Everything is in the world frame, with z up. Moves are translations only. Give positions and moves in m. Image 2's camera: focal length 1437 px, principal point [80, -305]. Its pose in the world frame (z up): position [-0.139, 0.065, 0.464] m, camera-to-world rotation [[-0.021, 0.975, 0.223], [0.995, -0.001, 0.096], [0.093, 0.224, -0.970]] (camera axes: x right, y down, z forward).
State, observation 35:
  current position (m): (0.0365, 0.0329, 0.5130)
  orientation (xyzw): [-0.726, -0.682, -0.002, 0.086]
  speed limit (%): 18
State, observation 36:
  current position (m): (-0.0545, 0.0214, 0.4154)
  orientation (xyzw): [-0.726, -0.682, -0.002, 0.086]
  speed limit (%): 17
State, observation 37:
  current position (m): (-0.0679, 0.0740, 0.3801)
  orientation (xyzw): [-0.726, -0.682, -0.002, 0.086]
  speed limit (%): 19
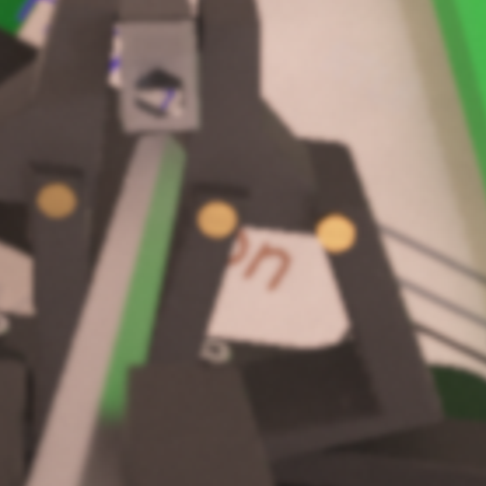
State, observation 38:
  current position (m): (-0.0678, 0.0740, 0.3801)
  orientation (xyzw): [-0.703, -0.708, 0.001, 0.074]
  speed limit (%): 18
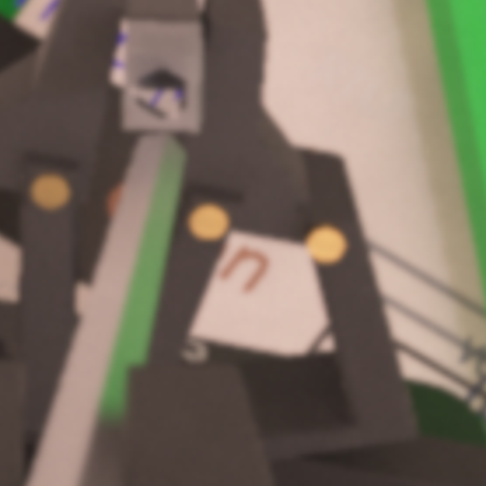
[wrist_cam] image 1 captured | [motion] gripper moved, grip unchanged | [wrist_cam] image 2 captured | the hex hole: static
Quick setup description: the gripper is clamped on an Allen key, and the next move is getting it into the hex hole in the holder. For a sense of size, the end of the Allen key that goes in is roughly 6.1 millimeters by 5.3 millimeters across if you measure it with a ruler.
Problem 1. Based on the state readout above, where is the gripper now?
(-0.0678, 0.0740, 0.3801)
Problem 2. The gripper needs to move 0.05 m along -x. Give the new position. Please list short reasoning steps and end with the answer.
Now at (-0.0678, 0.0740, 0.3801)
Move by (-0.0500, 0.0000, 0.0000)
x: -0.0678 - 0.0500 = -0.1178
y: 0.0740 + 0.0000 = 0.0740
z: 0.3801 + 0.0000 = 0.3801
So: (-0.1178, 0.0740, 0.3801)
